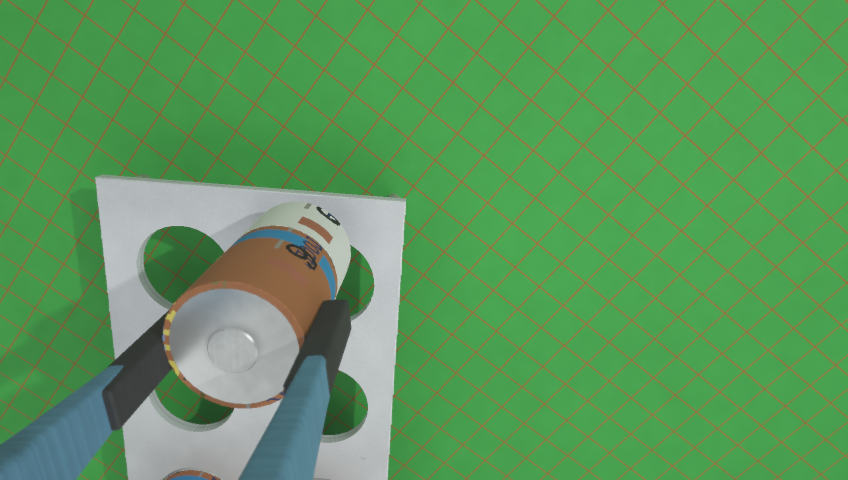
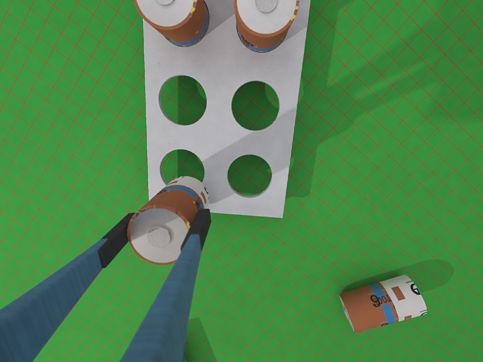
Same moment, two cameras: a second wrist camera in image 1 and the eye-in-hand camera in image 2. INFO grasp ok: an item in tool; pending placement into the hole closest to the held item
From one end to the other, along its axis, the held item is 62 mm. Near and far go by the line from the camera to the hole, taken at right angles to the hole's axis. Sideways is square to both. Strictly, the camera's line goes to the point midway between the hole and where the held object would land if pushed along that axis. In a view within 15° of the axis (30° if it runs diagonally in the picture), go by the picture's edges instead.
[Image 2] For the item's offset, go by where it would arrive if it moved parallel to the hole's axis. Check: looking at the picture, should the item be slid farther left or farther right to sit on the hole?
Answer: Farther left

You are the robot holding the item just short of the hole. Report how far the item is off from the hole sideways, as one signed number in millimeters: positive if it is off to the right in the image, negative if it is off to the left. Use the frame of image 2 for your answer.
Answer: +5.2 mm

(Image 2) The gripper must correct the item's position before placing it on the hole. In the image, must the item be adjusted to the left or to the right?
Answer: To the left

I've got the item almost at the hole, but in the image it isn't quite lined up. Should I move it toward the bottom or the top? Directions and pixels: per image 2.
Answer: top

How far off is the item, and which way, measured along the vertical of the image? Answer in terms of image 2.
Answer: 16.7 mm toward the bottom

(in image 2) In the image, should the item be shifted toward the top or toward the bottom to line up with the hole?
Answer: Toward the top

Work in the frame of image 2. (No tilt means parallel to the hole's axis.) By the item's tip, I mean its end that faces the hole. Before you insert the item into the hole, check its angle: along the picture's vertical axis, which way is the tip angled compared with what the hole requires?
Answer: Down
